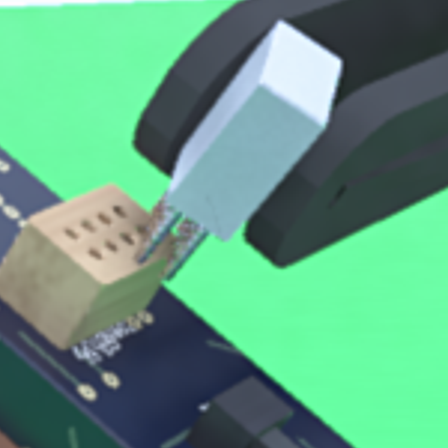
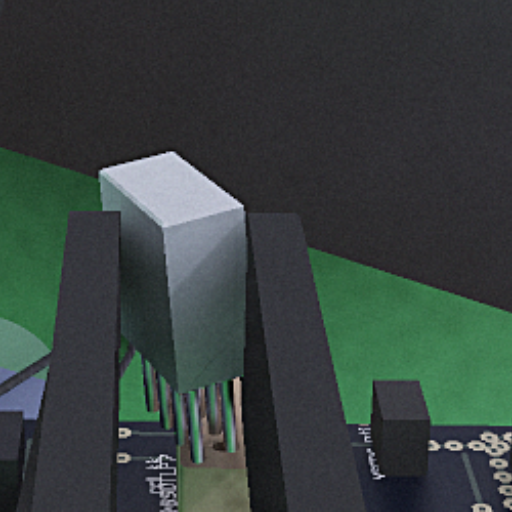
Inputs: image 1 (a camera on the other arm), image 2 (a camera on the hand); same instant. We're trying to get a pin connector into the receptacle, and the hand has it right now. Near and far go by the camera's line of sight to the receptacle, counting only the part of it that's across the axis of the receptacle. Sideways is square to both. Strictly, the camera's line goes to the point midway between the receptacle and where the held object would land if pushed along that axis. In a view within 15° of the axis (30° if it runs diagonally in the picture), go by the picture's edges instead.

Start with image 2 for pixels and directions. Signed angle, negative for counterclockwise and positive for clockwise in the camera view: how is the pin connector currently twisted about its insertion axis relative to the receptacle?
-24°

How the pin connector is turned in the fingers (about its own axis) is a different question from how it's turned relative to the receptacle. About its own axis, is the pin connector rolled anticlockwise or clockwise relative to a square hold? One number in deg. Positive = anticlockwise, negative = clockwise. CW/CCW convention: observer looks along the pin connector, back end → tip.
24

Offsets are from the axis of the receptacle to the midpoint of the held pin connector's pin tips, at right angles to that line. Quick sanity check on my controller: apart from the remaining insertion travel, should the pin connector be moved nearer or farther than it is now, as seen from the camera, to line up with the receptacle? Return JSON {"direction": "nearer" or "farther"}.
{"direction": "farther"}

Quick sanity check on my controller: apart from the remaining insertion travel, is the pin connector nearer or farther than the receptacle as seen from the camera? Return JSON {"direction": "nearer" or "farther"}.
{"direction": "nearer"}

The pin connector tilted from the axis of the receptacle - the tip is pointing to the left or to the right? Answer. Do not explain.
Right

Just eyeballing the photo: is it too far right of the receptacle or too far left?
It's too far left.

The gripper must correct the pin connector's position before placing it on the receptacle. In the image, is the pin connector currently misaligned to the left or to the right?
To the left

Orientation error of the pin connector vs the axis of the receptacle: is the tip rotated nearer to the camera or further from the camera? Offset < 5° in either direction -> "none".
none
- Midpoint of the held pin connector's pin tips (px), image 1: (160, 245)
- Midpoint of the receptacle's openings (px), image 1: (108, 232)
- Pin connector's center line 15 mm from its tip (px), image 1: (240, 147)
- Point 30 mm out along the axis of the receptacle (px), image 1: (251, 7)
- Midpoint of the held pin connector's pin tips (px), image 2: (191, 428)
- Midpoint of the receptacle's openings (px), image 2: (236, 416)
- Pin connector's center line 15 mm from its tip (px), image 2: (178, 290)
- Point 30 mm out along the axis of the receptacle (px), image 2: (245, 136)
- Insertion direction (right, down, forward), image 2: [0.00, 0.95, 0.31]
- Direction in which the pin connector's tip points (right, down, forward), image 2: [0.10, 0.95, 0.31]
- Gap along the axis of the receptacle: 0.8 mm
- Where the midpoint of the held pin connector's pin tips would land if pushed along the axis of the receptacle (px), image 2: (191, 435)
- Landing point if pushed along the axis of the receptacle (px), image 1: (156, 251)

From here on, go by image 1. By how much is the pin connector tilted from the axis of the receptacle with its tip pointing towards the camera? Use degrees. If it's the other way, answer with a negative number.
-1

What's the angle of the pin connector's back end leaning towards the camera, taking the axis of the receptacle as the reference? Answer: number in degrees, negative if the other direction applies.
1

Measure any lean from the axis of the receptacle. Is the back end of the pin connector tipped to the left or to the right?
right

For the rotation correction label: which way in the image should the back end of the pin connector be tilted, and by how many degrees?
Left, 6°
